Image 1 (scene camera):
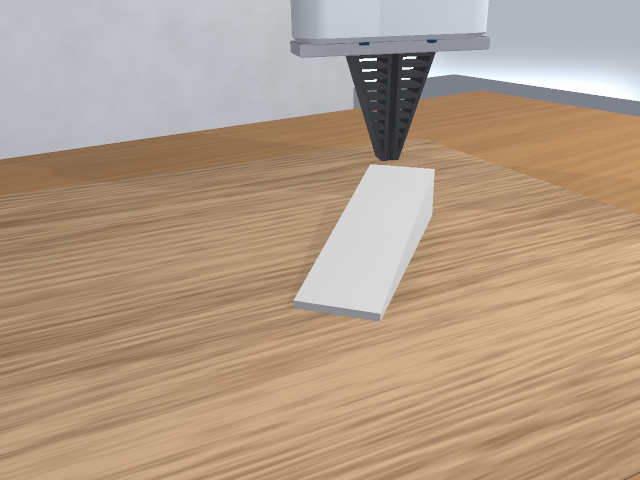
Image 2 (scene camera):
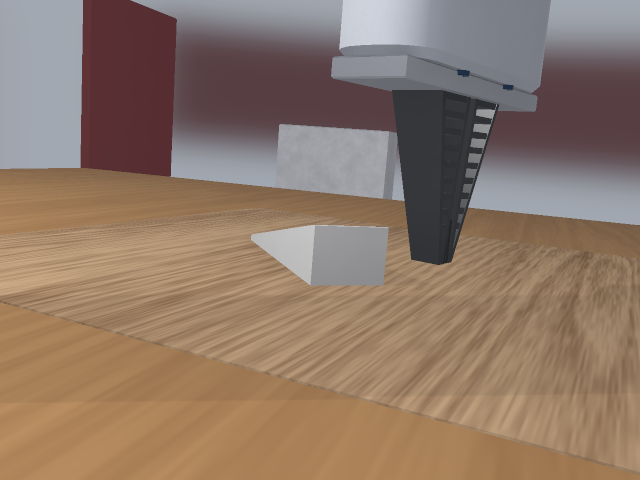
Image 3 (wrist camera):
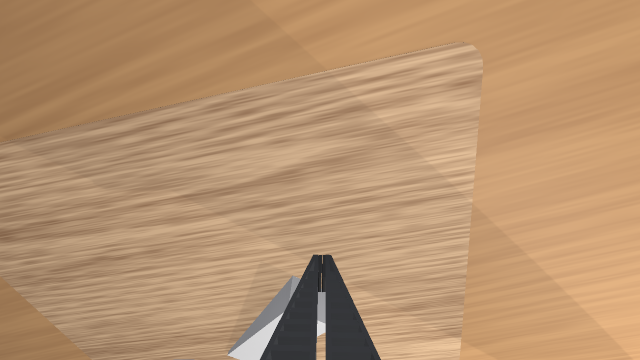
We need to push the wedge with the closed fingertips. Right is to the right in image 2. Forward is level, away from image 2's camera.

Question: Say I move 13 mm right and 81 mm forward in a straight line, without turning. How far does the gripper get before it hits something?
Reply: All the way
